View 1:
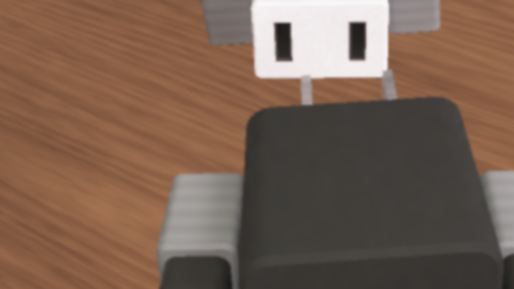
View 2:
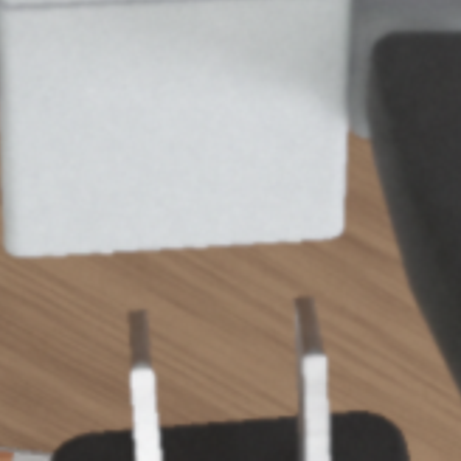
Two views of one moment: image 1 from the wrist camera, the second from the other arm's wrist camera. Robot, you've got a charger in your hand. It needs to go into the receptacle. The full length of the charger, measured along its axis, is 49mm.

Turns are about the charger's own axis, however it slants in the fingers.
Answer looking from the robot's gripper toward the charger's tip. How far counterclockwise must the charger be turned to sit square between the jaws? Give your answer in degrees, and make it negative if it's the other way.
-2
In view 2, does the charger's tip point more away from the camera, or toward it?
Toward
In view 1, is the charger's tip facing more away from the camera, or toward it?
Away
